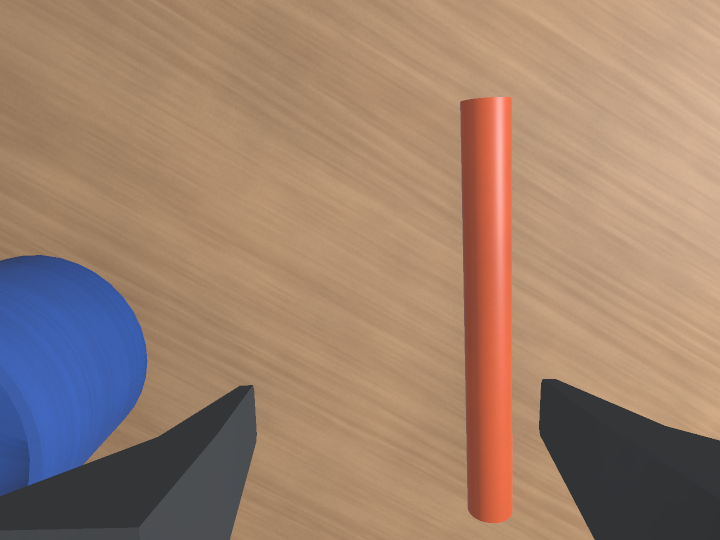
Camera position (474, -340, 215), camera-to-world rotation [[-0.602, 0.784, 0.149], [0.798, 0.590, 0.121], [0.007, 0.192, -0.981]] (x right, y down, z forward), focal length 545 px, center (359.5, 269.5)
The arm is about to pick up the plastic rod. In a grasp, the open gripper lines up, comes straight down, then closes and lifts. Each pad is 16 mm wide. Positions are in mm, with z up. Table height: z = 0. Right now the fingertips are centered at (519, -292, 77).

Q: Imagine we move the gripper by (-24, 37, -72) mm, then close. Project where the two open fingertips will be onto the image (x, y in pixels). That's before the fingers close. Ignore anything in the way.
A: (398, 338) and (590, 334)

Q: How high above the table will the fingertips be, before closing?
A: 5 mm

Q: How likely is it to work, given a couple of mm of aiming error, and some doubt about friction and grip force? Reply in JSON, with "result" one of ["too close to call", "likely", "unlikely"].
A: {"result": "likely"}
